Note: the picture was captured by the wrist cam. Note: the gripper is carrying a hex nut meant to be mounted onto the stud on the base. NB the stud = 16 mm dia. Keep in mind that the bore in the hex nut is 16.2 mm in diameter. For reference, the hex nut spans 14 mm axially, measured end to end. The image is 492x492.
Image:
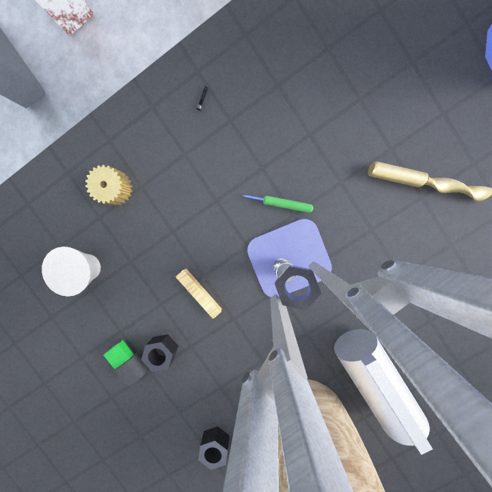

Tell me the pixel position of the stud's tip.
(286, 272)
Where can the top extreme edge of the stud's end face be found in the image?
(286, 263)
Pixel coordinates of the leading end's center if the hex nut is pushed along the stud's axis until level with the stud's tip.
(293, 280)
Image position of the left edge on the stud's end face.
(276, 272)
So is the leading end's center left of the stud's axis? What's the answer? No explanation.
No
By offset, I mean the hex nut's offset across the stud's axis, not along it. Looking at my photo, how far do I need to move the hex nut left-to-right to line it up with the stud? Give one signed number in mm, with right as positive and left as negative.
-5.6 mm
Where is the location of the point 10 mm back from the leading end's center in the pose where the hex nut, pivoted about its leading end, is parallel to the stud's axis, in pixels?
(300, 288)
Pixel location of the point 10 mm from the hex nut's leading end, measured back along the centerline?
(297, 287)
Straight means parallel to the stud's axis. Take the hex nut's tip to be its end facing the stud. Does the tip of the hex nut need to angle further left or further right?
Further left
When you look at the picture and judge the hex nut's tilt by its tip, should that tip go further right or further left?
The tip should go further left.
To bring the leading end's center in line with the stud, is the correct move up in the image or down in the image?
Up
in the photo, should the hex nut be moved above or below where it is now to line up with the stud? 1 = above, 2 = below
1
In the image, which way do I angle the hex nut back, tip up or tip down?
Tip up
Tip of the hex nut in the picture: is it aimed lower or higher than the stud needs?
lower
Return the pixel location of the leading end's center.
(296, 284)
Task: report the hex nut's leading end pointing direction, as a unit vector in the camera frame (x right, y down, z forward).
[0.23, 0.03, 0.97]
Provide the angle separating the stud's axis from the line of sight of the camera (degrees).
15°
